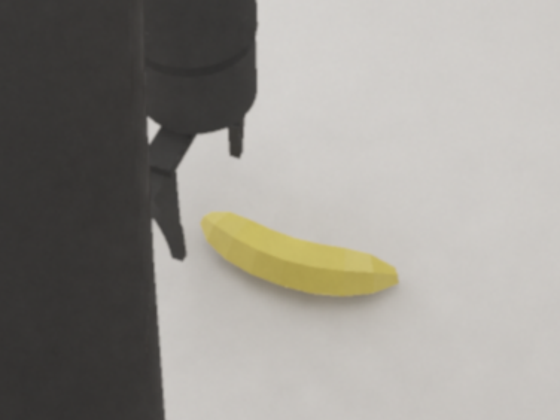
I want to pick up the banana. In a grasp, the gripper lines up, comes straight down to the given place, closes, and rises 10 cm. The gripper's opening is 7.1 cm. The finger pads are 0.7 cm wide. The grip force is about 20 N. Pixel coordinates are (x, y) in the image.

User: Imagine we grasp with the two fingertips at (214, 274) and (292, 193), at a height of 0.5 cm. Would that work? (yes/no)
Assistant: yes
